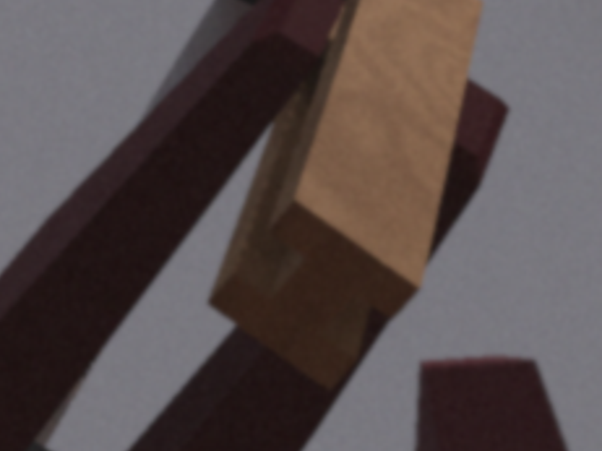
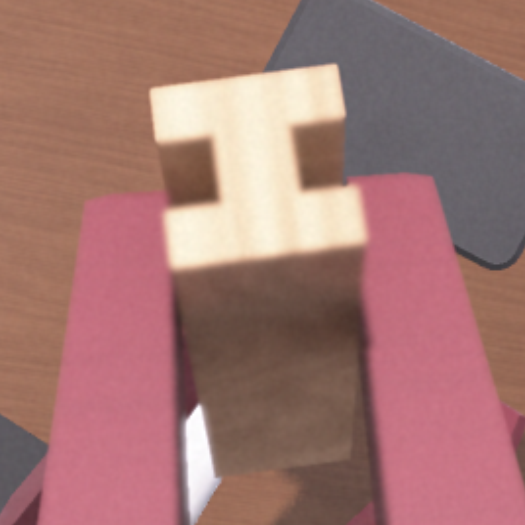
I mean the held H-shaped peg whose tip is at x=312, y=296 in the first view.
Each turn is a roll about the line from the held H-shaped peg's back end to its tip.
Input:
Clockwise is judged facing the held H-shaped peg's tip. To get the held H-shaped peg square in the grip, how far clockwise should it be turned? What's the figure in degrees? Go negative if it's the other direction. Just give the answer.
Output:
-4
